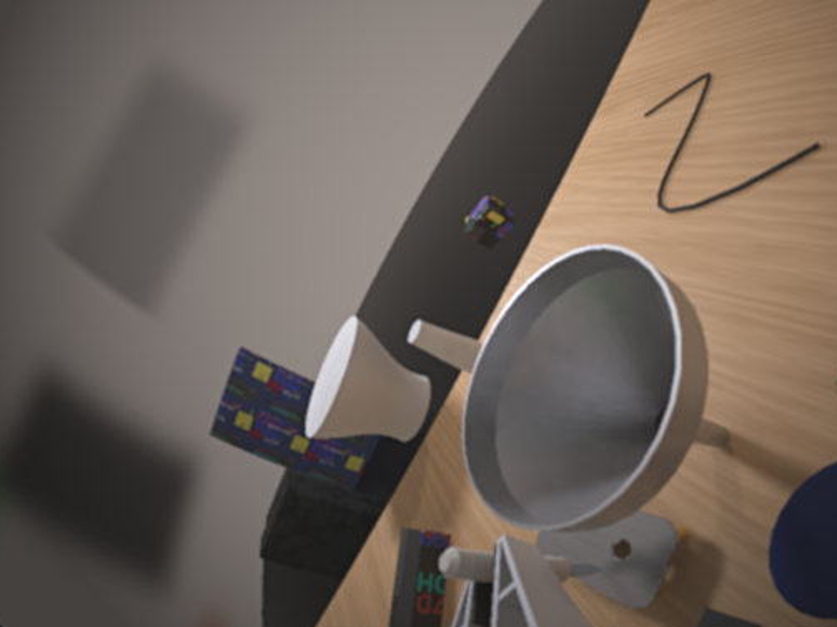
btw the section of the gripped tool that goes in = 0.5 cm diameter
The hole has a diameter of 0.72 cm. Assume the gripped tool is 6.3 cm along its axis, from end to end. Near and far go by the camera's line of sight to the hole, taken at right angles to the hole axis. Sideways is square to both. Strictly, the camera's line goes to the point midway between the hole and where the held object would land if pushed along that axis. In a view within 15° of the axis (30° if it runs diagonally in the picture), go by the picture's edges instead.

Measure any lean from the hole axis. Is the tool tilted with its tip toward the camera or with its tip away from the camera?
It's tilted 2° with its tip toward the camera.
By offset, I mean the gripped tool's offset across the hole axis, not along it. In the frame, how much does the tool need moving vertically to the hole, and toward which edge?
6.6 mm, toward the top edge
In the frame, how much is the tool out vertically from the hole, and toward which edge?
6.6 mm, toward the bottom edge
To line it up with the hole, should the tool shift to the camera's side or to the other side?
the camera's side
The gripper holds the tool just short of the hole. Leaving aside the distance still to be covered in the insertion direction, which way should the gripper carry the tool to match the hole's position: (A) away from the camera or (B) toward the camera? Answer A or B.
B
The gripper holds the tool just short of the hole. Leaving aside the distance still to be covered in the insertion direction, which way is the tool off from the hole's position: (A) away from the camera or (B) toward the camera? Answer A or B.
A
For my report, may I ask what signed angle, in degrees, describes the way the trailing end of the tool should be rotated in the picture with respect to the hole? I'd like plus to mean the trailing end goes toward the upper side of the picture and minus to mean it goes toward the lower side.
-2°
